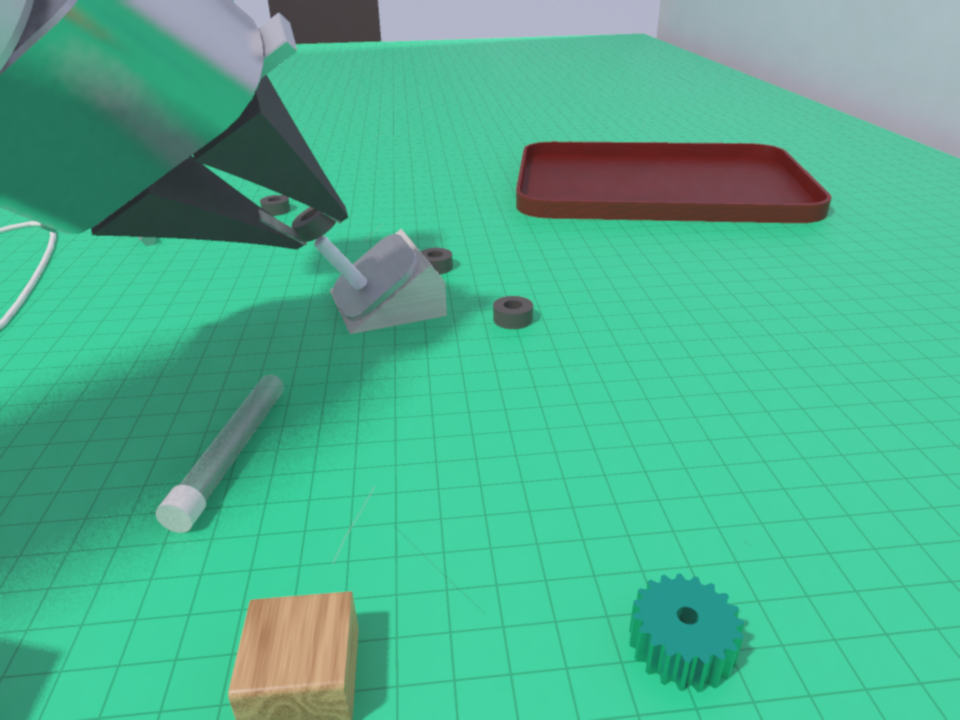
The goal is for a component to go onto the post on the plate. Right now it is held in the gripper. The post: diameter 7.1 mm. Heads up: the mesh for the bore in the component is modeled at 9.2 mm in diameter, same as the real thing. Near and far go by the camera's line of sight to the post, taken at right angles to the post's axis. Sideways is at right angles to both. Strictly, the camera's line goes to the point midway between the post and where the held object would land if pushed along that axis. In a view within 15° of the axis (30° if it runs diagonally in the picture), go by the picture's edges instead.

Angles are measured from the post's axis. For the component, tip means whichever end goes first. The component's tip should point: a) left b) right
b
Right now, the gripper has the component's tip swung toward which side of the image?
Left
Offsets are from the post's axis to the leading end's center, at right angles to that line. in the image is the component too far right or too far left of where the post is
too far right
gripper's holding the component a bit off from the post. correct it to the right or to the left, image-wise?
to the left
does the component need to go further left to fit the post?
yes
